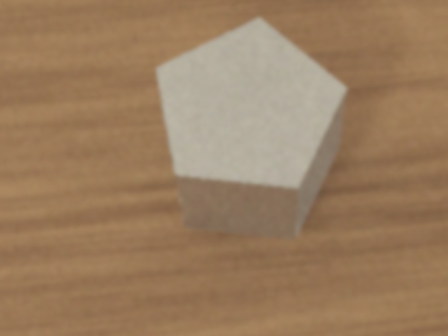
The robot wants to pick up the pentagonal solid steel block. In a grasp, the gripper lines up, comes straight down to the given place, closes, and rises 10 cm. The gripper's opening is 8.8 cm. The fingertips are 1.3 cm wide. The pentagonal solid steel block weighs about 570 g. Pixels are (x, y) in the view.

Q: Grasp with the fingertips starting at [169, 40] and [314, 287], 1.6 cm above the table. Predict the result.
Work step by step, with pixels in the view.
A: Way in: clear.
The fingers overlap it by 2.4 cm from their tips.
Width at the pads: 4.9 cm
Once gripped, the pads press on it head-on.
Weight: about 570 g
Center of mass: [248, 136], 0.6 cm horizontally from the middle of where it's gripped
The pads can hold that.
Answer: It's held firmly, and lifts cleanly.
